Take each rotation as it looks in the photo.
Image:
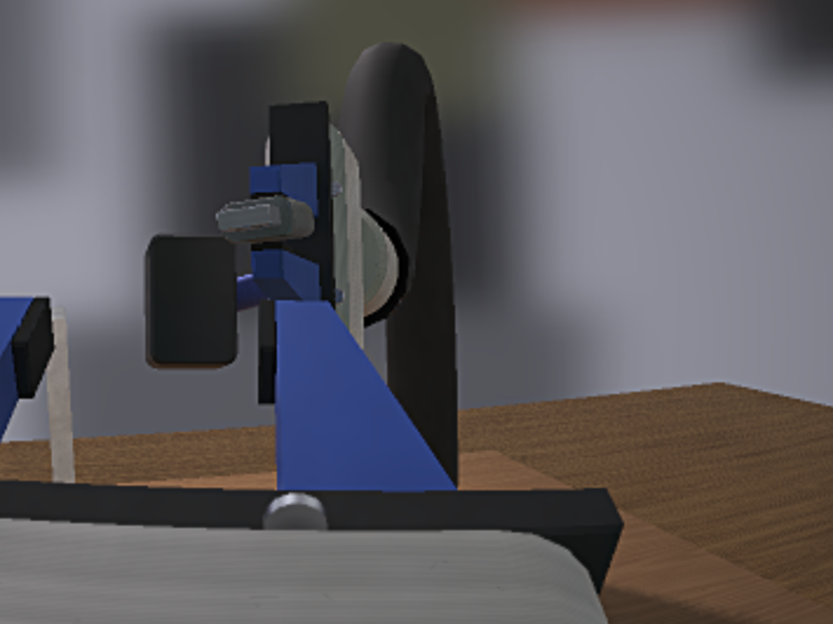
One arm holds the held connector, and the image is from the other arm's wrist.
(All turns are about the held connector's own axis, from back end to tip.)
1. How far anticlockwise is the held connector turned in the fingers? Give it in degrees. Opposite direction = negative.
+6
